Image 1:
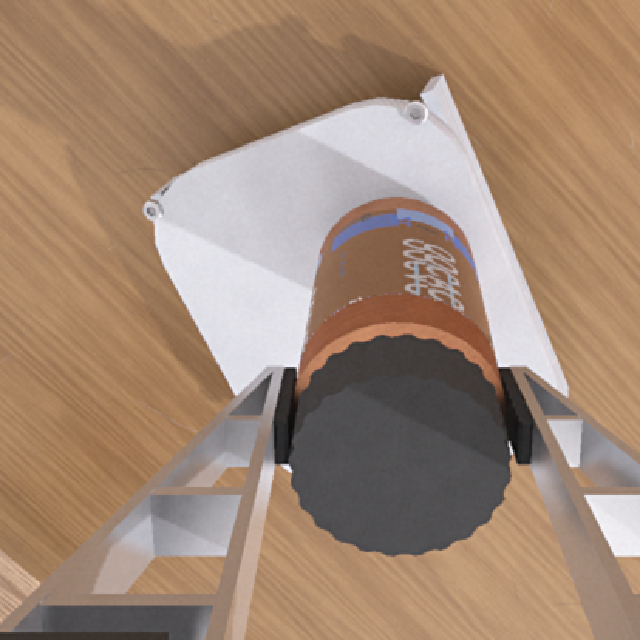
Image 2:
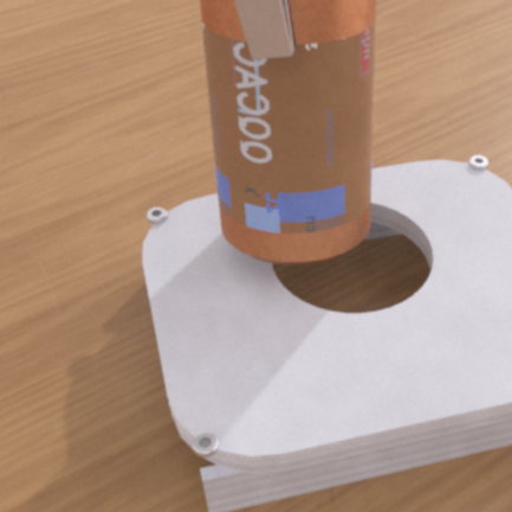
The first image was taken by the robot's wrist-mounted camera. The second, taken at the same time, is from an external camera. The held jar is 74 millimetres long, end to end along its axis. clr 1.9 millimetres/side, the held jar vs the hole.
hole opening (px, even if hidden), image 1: (392, 310)
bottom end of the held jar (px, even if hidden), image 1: (395, 267)
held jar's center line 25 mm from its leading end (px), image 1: (396, 318)
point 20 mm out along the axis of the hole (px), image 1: (374, 354)
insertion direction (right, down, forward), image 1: [0.24, -0.43, 0.87]
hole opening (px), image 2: (352, 253)
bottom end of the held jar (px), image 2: (296, 230)
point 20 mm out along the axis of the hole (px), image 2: (354, 187)
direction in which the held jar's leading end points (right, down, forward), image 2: [-0.02, 0.79, 0.61]
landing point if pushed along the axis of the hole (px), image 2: (296, 243)
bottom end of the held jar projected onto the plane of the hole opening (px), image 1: (399, 259)
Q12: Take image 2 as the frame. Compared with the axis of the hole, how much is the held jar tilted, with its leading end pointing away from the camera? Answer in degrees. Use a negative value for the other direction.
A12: -12.0
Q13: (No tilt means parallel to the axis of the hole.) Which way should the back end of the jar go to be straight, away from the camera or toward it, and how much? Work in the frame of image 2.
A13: Toward the camera, 12.0 degrees.
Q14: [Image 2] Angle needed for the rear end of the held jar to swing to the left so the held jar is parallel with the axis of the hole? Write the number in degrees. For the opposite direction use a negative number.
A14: -0.4
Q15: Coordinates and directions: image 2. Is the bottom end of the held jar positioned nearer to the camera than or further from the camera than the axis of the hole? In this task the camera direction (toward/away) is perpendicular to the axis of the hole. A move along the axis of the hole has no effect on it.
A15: further
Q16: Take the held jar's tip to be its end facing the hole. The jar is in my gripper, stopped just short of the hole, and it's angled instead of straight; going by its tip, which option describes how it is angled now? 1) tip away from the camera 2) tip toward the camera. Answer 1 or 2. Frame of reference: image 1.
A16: 1
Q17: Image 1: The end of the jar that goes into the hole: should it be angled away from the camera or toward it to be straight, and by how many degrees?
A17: Toward the camera, 6.2°
